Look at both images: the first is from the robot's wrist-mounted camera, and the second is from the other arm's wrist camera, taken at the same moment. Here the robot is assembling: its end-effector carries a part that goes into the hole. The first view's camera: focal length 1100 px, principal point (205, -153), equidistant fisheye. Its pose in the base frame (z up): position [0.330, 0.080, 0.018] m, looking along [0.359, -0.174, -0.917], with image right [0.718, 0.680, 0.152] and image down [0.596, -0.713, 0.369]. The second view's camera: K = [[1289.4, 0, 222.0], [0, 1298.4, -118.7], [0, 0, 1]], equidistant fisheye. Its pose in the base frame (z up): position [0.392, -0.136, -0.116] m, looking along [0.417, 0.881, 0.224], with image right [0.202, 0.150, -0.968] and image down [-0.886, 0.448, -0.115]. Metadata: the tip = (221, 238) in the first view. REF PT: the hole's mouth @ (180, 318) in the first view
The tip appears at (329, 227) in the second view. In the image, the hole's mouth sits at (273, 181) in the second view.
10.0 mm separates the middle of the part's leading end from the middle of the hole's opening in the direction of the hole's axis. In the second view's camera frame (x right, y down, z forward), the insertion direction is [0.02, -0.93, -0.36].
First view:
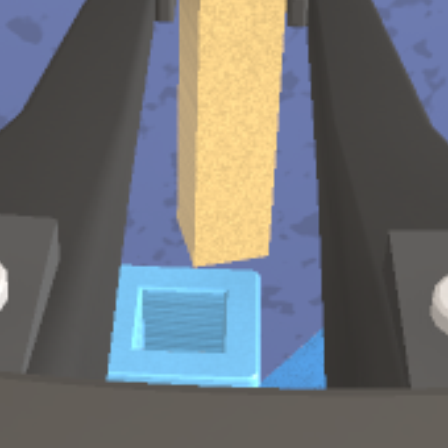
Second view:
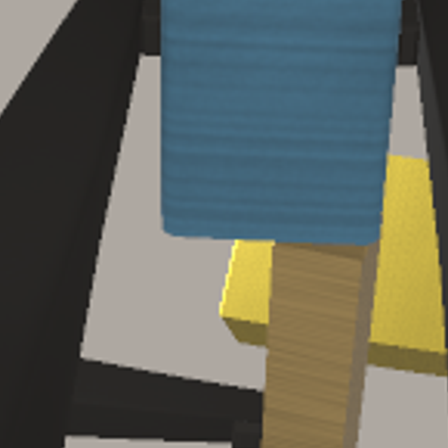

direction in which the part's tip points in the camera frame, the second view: [0.02, -0.93, -0.37]
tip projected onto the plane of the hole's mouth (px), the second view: (334, 156)
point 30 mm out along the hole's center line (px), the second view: (263, 378)
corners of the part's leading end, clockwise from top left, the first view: (177, 220), (247, 210), (268, 257), (193, 268)
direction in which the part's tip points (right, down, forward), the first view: [-0.02, 0.93, 0.37]
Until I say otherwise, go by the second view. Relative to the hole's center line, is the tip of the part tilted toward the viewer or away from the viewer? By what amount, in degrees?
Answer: 1° toward
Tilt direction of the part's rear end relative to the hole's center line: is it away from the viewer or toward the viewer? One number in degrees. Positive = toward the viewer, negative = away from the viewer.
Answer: -1
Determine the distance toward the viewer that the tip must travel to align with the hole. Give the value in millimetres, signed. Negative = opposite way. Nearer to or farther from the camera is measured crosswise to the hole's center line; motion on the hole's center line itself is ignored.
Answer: +5.7
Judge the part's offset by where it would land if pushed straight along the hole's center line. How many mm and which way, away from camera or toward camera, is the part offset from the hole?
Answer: 5.7 mm away from the camera.
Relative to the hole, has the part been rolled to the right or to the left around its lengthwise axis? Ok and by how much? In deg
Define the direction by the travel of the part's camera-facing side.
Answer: 16° left
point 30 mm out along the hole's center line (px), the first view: (180, 158)
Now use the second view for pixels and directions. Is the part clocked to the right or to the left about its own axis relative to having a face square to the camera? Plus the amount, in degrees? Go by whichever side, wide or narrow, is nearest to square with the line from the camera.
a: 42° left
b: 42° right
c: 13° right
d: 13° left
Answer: d
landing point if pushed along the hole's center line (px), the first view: (220, 287)
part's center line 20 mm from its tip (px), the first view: (226, 128)
